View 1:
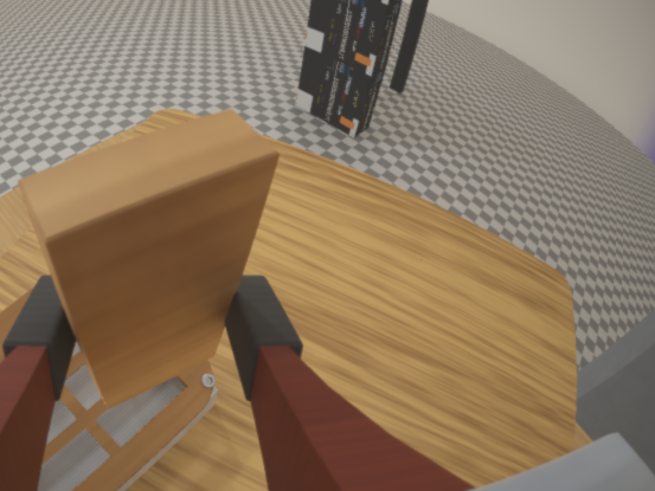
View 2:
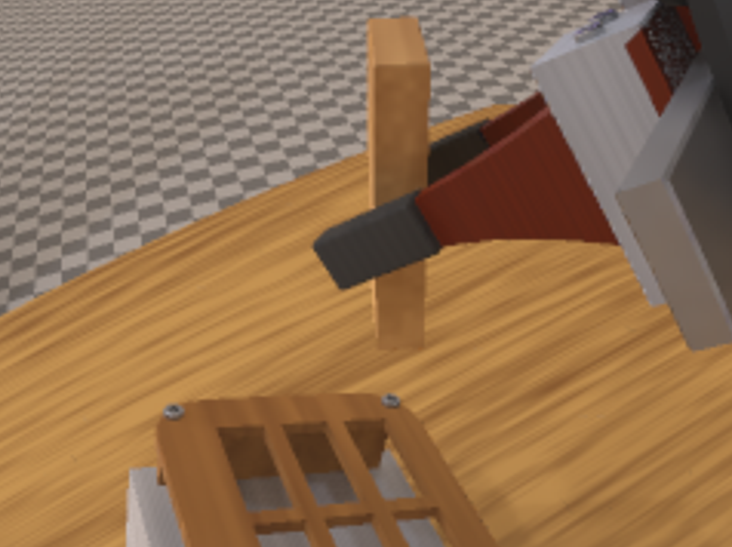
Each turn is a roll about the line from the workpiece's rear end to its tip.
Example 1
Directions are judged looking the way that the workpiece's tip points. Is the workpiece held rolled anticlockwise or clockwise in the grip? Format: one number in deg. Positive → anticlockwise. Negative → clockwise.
28
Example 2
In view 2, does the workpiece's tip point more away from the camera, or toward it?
away
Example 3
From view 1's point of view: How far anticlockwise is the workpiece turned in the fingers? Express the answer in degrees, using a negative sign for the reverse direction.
28
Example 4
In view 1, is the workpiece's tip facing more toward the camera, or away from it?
away
